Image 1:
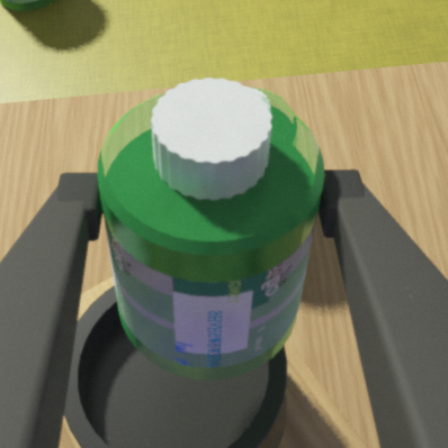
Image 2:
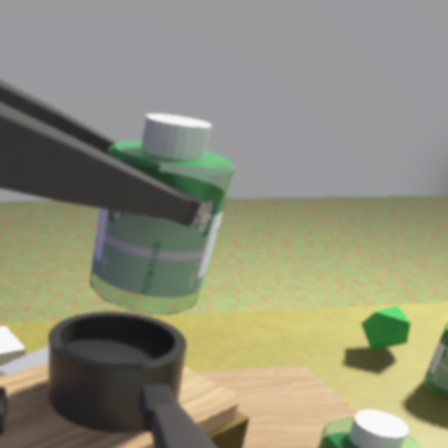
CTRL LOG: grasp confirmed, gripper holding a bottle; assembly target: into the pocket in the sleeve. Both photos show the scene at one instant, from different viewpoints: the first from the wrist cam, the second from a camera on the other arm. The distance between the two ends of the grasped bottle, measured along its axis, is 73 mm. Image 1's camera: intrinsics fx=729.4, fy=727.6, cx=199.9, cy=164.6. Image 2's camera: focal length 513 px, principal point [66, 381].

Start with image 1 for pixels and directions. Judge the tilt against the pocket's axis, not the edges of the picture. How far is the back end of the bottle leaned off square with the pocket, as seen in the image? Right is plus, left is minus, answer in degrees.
6°
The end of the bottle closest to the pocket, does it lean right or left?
It leans left.
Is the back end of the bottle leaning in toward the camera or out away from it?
away
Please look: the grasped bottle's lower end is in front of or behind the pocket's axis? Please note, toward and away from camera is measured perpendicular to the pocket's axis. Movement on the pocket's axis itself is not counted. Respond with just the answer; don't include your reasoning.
behind
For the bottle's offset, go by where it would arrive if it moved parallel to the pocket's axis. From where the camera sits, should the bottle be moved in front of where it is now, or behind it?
in front
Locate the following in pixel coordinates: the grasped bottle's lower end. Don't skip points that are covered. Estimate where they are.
[208, 299]
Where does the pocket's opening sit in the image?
[172, 366]
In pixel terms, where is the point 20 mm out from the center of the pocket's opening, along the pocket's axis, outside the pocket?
[164, 340]
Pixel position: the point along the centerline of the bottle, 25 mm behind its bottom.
[209, 249]
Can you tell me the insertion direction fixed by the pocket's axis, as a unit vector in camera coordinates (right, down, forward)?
[0.09, 0.59, 0.80]
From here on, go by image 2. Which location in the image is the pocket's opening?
[116, 336]
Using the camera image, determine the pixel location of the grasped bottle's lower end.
[142, 291]
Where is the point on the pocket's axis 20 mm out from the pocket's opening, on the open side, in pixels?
[119, 300]
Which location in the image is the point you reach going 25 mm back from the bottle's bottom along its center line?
[153, 240]
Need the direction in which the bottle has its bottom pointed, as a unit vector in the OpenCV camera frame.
[-0.11, 0.82, 0.56]
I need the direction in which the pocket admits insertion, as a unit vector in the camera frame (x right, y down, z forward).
[-0.02, 0.87, 0.49]
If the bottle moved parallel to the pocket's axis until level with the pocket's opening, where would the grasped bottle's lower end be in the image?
[137, 348]
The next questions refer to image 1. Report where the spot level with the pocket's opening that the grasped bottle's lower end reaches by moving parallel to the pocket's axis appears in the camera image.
[215, 340]
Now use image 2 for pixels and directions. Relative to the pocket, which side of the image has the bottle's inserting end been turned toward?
Left
